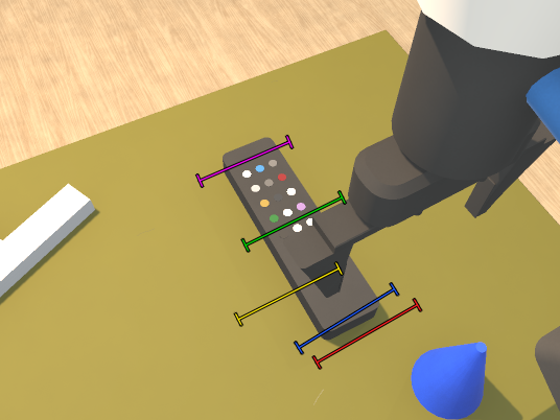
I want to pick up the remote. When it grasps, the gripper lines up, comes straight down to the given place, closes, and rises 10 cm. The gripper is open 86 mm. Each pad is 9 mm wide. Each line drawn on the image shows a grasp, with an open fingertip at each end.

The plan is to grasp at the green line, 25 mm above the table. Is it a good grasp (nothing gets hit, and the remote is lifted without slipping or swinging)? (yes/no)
no
